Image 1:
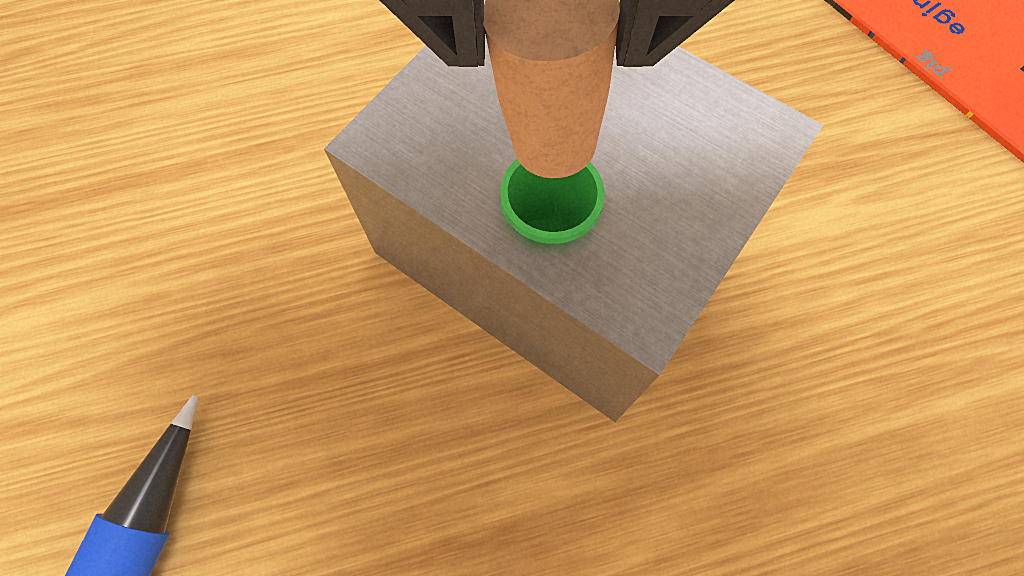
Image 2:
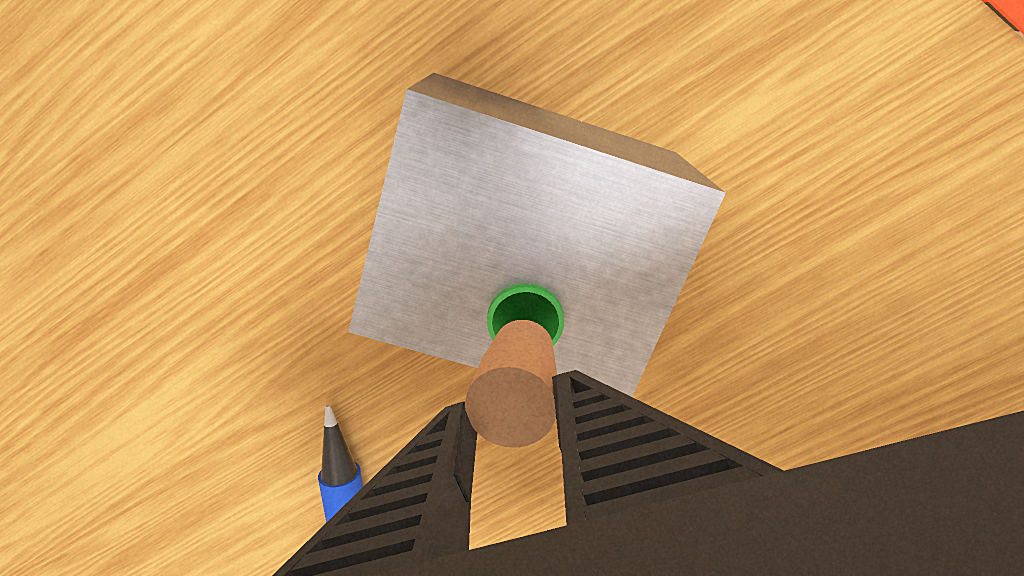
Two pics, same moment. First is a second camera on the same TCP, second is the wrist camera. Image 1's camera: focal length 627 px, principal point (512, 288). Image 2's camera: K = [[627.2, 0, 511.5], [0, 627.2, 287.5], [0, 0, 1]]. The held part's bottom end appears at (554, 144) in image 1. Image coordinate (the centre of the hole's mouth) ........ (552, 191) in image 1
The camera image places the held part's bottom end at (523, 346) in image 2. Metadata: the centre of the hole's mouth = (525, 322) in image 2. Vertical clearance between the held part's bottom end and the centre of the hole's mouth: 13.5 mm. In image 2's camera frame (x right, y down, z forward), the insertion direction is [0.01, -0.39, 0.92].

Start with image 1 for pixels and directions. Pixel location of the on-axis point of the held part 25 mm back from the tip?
(550, 17)
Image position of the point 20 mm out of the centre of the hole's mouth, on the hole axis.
(560, 124)
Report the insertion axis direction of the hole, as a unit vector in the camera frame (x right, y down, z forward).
[0.00, 0.36, 0.93]
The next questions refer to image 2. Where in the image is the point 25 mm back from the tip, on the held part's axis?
(511, 404)
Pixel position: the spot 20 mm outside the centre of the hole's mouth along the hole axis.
(526, 363)
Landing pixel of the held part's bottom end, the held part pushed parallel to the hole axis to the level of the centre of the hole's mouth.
(523, 320)
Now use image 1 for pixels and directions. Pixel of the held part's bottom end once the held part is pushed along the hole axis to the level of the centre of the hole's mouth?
(550, 187)
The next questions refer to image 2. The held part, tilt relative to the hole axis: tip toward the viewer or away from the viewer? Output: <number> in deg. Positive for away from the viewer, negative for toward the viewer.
3
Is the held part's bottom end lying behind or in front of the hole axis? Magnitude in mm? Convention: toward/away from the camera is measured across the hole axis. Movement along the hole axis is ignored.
in front, 1 mm
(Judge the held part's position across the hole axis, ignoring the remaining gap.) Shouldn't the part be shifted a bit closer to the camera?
No
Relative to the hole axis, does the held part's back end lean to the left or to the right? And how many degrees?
left, 6 degrees
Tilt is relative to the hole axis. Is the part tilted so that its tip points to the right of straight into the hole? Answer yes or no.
yes
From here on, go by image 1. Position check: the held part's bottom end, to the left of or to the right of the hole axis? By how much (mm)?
0 mm
